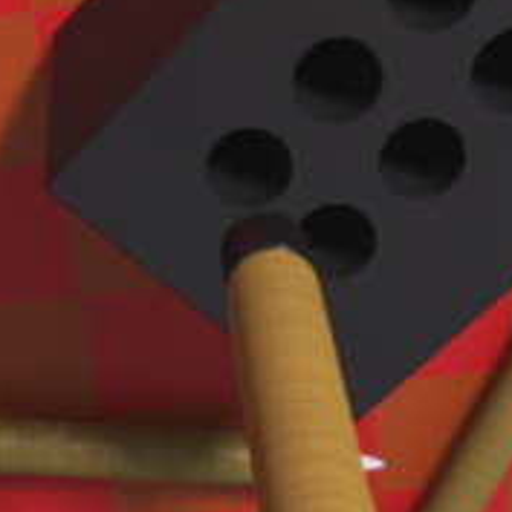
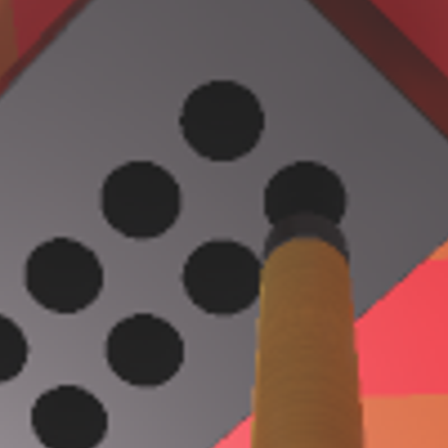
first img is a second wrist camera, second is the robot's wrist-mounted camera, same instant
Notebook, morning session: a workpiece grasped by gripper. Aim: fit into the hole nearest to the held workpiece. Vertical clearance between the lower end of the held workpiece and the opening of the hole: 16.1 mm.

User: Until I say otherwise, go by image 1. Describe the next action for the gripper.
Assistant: It's lined up and straight, so push it straight in.

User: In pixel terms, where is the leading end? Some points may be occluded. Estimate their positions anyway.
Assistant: (263, 246)

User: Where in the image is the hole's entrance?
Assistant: (248, 169)

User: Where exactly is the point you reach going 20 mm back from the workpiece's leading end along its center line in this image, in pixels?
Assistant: (285, 361)

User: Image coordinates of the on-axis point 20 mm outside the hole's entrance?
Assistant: (267, 264)

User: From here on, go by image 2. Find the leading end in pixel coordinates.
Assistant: (305, 249)

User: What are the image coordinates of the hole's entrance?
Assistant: (304, 201)

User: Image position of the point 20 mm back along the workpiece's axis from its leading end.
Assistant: (306, 328)

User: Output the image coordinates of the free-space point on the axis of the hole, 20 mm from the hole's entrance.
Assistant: (305, 265)

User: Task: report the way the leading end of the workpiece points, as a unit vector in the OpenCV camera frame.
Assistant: [0.10, -0.33, 0.94]

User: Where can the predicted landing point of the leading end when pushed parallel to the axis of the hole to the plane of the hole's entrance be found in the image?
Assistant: (304, 199)

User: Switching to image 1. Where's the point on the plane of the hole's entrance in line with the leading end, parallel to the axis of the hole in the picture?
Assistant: (248, 171)

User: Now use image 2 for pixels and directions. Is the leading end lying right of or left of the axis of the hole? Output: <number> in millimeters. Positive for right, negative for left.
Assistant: 0.0
